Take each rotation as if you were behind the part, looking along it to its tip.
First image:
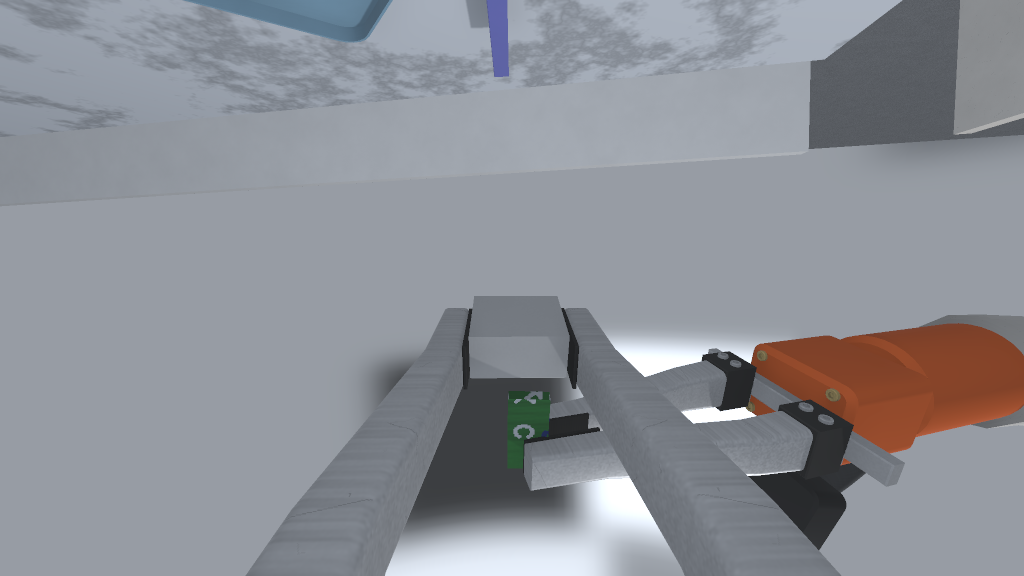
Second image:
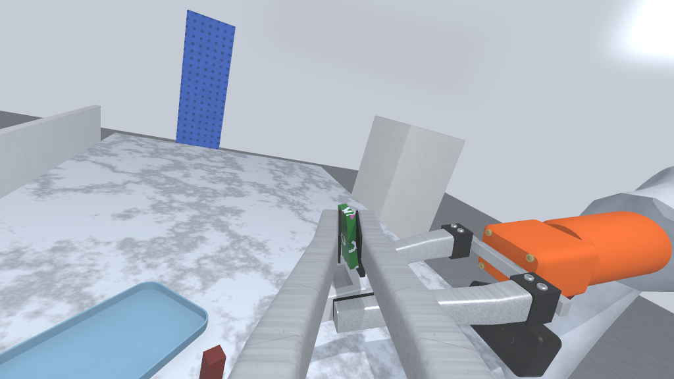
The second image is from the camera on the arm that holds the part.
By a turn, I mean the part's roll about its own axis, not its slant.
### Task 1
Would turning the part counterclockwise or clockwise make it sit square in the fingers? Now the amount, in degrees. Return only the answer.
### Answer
Clockwise, 17°

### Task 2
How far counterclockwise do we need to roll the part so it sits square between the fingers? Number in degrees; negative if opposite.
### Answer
-17
